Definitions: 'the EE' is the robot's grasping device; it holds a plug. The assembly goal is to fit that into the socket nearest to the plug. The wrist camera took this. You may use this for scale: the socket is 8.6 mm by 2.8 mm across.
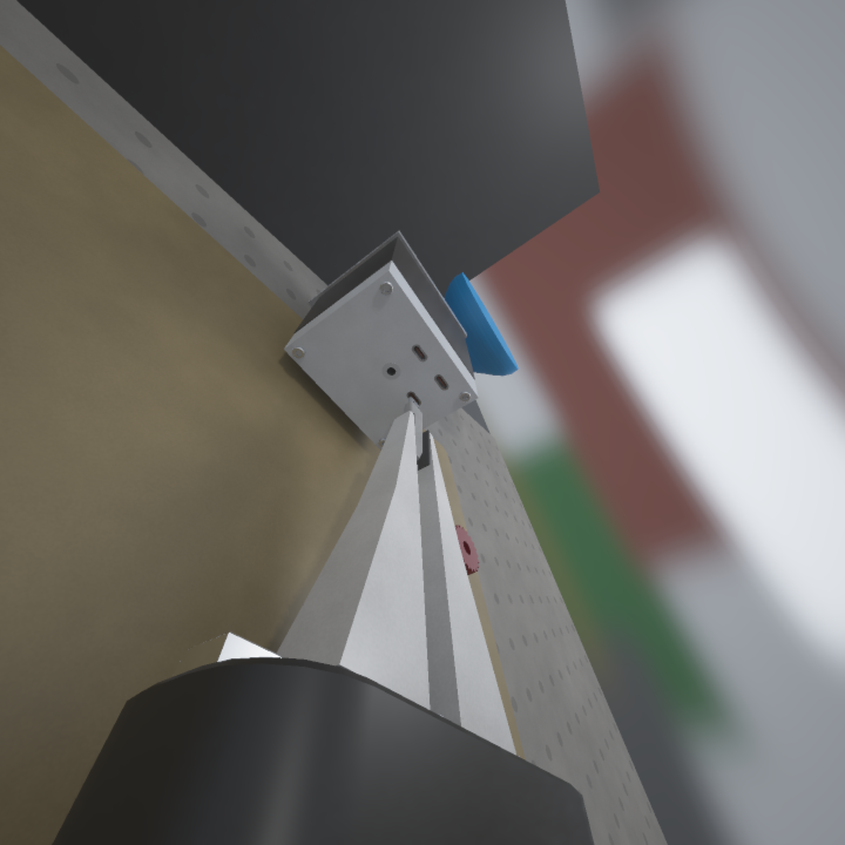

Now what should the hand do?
It's lined up and straight, so guide it straight in.
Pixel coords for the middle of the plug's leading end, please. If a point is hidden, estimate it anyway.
(413, 402)
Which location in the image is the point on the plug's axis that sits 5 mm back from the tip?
(413, 407)
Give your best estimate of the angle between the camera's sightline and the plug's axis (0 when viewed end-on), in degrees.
31.3°
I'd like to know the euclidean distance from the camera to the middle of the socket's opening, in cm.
21.3 cm
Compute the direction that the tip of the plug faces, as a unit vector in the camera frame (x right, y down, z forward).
[0.00, -0.56, 0.83]
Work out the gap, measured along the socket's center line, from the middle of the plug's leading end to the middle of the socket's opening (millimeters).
3.7 mm
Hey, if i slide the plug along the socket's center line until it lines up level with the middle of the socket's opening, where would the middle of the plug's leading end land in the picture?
(413, 399)
